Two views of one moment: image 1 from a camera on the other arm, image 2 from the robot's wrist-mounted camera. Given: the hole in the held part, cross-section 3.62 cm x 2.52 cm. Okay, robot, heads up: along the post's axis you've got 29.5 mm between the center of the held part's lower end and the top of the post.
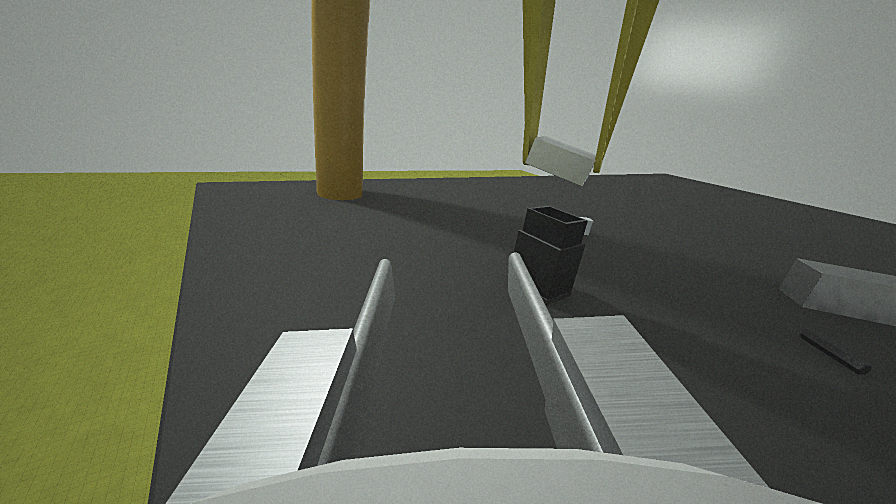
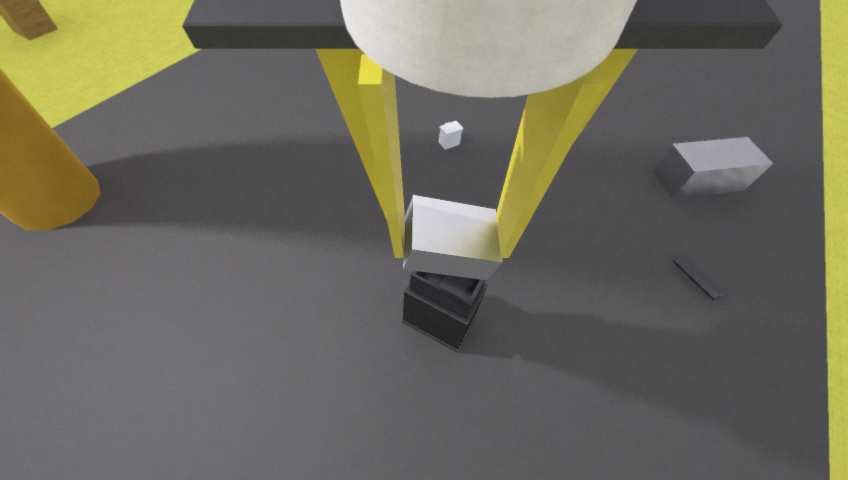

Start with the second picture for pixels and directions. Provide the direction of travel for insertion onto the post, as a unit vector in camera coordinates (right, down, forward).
[-0.07, 0.57, 0.82]

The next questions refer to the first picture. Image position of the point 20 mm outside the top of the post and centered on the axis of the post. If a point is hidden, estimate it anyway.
(564, 186)

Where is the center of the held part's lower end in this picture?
(556, 171)

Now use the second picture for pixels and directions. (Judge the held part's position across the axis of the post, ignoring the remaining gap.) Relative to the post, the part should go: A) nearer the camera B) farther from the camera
B

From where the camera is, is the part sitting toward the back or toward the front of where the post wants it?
front

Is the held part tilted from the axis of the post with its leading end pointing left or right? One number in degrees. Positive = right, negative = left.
-11.5

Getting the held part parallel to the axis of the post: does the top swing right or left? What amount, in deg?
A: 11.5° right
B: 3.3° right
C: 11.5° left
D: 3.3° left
C

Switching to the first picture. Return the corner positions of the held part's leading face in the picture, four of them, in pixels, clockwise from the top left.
(525, 163), (534, 158), (586, 179), (581, 186)

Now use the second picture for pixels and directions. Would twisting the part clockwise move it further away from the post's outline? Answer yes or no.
No

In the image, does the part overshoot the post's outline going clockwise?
No.

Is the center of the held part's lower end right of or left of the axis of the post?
Left

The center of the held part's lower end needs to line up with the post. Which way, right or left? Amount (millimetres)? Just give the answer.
Right, 5.2 mm

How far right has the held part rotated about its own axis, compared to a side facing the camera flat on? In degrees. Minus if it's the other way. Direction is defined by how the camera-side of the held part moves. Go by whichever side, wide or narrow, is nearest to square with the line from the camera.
27.0

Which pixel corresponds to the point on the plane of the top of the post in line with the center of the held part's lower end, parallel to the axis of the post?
(438, 279)

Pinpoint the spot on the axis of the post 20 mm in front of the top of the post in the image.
(455, 251)

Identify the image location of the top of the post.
(450, 272)

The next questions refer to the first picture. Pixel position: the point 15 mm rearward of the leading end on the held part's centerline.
(566, 149)

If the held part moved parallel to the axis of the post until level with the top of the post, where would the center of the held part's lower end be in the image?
(546, 213)

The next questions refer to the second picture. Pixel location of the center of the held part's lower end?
(444, 248)

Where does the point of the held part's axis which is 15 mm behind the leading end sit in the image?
(455, 230)

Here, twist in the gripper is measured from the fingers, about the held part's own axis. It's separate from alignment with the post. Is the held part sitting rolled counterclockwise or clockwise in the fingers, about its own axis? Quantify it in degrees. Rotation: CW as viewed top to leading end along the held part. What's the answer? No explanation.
0.0°

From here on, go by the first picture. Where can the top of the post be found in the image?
(556, 214)
